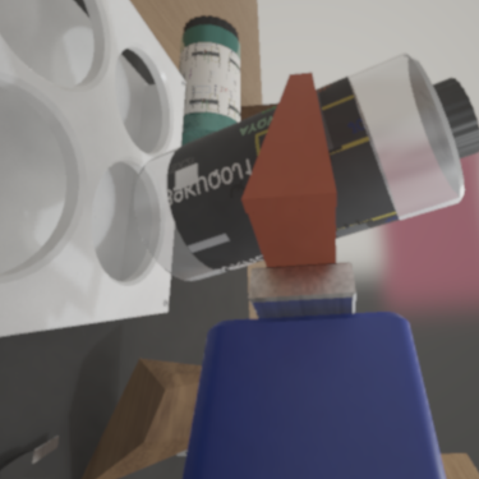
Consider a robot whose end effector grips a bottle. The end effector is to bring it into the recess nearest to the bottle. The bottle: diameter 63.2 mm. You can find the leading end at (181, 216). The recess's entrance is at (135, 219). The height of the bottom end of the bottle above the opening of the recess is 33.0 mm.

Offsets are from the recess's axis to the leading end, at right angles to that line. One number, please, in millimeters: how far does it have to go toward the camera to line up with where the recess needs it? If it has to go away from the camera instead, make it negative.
-16 mm

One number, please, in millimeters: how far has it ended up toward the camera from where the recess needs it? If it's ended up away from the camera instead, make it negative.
+16 mm

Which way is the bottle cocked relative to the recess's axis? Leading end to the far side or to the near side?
far side

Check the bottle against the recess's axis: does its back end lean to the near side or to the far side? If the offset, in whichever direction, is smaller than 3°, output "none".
near side

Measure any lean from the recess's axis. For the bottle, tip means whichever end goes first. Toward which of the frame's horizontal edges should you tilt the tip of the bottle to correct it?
Toward the top edge

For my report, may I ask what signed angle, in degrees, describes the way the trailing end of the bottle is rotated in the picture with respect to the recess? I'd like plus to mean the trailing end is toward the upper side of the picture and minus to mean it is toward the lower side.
+13.6°
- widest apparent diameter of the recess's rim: 122 px
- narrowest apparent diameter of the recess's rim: 69 px
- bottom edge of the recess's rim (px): (136, 280)
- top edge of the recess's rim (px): (134, 160)
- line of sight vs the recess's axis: 59.9°
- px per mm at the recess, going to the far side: 1.0
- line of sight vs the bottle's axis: 54.5°
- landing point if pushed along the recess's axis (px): (117, 220)
